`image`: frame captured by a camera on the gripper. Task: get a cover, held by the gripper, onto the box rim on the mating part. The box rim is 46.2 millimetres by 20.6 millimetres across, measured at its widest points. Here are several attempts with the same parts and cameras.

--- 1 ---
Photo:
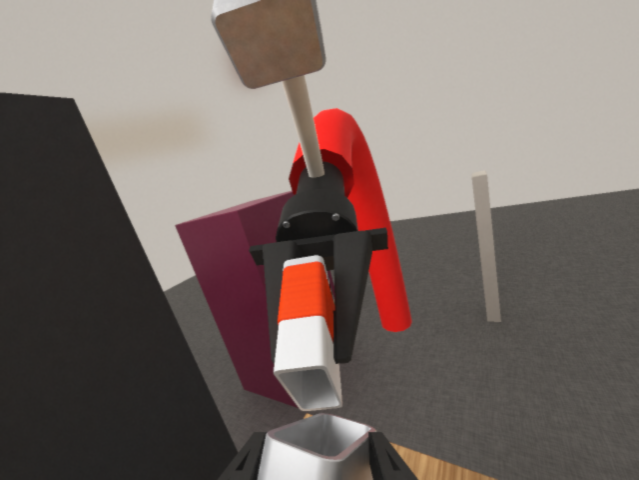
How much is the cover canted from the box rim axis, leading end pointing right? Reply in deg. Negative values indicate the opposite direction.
11
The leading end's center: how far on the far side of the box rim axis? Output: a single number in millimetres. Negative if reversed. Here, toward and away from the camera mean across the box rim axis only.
-1
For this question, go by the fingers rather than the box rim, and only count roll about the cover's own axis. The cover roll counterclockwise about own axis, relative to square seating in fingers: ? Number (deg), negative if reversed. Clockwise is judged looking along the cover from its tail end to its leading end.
25
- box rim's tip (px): x=311, y=391
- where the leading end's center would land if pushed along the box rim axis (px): x=326, y=390

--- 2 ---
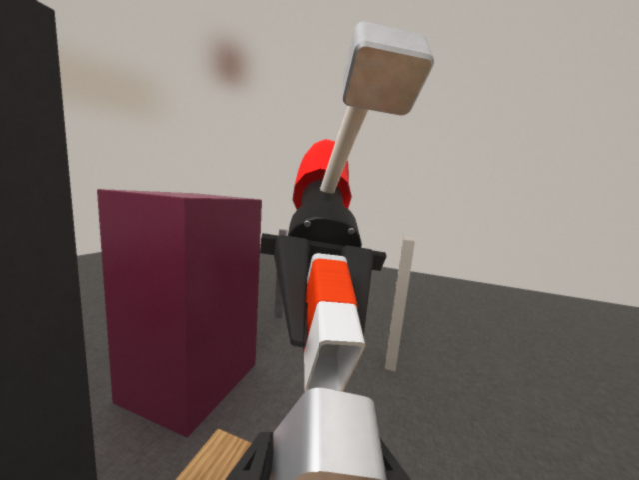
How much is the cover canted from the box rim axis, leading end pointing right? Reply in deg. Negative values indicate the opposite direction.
4
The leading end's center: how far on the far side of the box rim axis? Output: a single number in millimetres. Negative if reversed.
-2
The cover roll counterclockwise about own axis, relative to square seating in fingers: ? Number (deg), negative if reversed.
-22
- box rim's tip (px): x=332, y=370
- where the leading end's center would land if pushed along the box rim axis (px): x=314, y=370

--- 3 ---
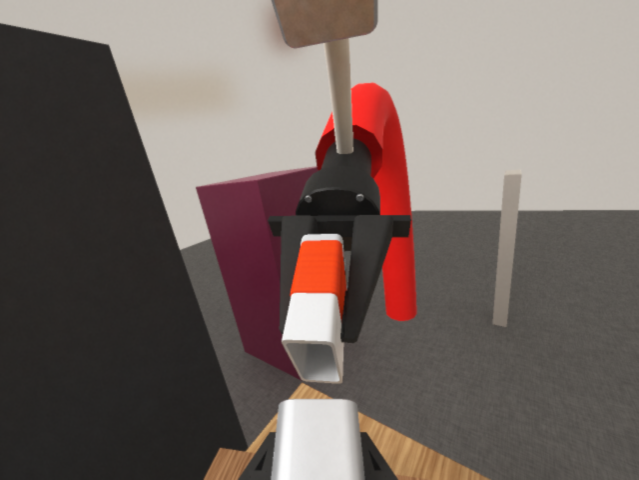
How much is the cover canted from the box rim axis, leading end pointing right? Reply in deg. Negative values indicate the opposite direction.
-6
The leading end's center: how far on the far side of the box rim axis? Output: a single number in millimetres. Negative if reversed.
6
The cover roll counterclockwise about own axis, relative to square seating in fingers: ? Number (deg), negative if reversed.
0
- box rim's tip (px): x=315, y=364
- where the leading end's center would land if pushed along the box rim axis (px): x=322, y=370

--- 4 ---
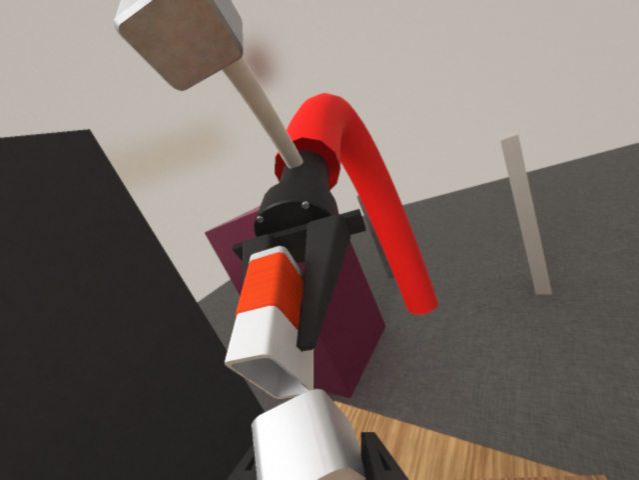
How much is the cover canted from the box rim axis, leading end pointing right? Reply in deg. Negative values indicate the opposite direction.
-17
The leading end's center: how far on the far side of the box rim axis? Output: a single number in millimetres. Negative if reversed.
2
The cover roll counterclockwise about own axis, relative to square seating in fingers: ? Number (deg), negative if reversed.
19
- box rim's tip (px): x=273, y=379
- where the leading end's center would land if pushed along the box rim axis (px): x=308, y=382

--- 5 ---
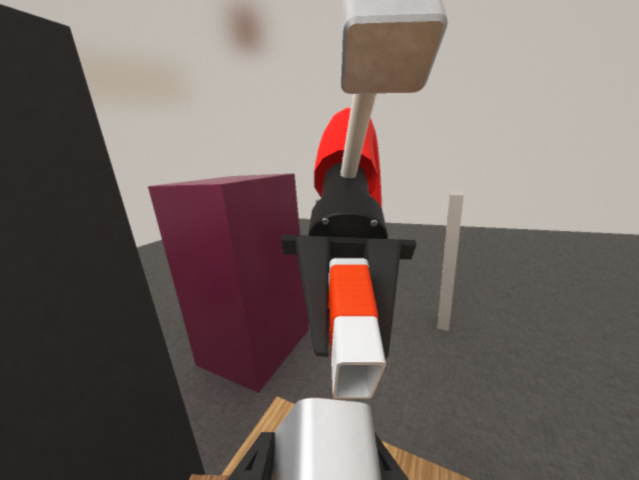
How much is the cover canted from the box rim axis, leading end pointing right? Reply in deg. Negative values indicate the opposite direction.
-1
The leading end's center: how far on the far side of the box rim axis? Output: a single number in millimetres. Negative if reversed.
-10
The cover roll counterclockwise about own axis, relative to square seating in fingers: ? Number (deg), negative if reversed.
-18
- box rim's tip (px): x=356, y=382
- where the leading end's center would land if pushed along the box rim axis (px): x=316, y=375

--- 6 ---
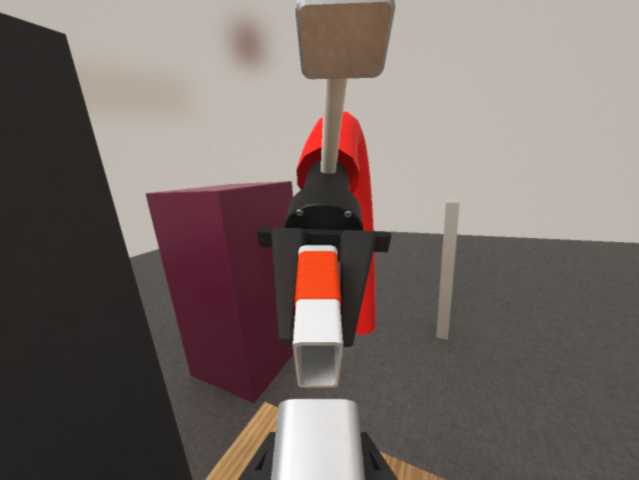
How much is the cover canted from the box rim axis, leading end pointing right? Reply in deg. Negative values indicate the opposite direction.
0
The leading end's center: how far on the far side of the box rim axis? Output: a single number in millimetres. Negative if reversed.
0
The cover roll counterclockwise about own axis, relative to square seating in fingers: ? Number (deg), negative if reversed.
0
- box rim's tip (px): x=318, y=367
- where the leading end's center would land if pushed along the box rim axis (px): x=318, y=367
